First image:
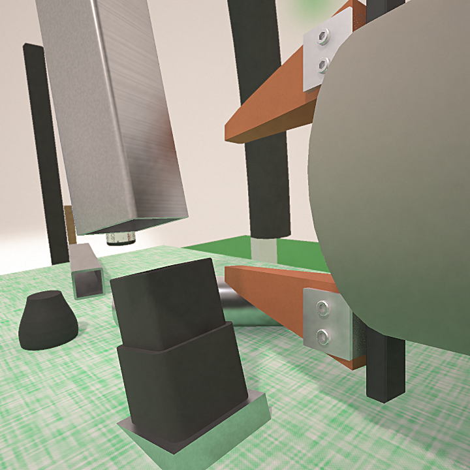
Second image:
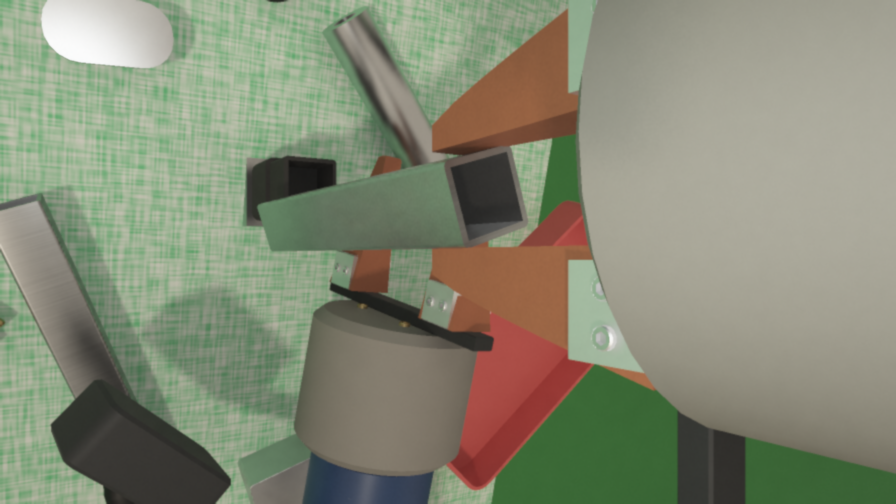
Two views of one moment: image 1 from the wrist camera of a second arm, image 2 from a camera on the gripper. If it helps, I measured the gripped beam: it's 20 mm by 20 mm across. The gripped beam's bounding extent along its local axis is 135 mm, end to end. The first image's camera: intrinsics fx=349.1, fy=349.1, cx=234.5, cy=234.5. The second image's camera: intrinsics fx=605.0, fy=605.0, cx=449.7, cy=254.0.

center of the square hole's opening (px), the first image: [160, 268]
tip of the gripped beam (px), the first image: [135, 226]
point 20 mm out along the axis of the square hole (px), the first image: [147, 205]
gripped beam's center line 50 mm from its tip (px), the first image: [99, 33]
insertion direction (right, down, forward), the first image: [0.21, 0.98, -0.03]
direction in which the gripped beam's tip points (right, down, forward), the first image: [0.20, 0.98, -0.05]
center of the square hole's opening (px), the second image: [311, 184]
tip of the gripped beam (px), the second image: [287, 222]
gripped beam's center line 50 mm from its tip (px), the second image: [336, 215]
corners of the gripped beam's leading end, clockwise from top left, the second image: [256, 204], [302, 192], [316, 238], [271, 252]
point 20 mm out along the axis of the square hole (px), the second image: [327, 180]
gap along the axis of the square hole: 12.0 mm
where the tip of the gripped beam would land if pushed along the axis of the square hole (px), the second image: [278, 223]
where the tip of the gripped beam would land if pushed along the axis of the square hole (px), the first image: [145, 273]
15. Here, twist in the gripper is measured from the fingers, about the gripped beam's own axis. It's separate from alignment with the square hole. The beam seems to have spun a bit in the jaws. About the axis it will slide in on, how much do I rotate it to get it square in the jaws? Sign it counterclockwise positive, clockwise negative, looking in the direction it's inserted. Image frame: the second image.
-17°
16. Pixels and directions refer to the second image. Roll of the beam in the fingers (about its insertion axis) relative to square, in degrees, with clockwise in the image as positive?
-17°
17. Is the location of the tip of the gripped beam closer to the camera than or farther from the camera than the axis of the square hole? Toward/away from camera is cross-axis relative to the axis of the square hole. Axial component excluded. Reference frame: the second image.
closer
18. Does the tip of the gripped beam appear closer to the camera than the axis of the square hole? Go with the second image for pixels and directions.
yes
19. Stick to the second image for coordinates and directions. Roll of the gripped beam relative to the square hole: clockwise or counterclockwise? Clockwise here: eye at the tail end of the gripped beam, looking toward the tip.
counterclockwise
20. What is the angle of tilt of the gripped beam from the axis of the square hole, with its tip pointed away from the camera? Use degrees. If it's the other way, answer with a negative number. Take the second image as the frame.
-2
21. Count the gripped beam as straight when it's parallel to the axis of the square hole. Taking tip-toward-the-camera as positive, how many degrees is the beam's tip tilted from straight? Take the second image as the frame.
2 degrees
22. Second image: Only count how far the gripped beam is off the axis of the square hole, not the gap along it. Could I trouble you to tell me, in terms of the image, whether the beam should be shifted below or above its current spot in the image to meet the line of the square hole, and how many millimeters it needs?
Above, 13.3 mm
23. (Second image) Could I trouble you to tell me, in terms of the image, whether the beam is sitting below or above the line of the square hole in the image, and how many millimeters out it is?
Below, 13.3 mm
